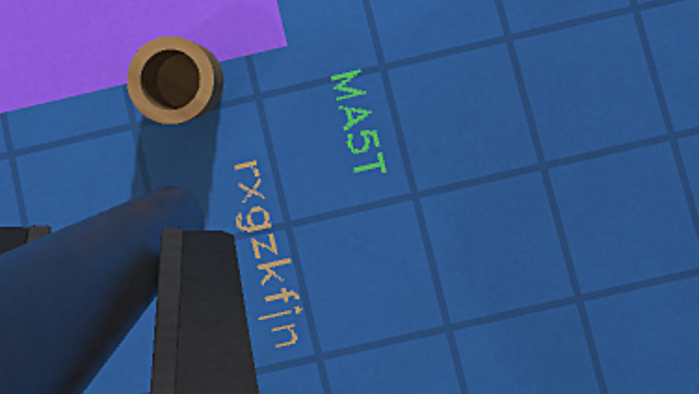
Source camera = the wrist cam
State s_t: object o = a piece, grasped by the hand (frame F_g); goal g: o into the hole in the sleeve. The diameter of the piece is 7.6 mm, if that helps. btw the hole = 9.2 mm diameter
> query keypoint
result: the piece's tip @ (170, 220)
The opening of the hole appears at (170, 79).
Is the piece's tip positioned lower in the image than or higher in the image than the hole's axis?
Lower
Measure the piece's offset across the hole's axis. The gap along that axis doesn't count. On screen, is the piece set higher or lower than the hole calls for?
lower
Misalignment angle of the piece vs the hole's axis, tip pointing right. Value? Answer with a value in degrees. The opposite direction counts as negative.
-1
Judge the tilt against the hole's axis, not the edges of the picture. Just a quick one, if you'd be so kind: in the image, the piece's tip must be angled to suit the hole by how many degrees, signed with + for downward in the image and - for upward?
-2°
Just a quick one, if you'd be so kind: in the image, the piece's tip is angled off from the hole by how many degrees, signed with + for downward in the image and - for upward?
+2°
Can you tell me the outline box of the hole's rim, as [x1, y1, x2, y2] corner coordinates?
[140, 49, 200, 109]
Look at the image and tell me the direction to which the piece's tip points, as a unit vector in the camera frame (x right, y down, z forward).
[0.06, 0.19, 0.98]
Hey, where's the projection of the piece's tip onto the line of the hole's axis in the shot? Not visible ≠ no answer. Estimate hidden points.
(125, 76)
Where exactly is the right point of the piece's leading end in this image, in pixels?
(204, 221)
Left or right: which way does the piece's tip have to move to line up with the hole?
Left
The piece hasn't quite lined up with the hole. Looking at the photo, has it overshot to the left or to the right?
It has overshot to the right.
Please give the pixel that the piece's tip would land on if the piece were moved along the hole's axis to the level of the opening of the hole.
(203, 186)
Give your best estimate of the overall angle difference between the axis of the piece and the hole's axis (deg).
2°
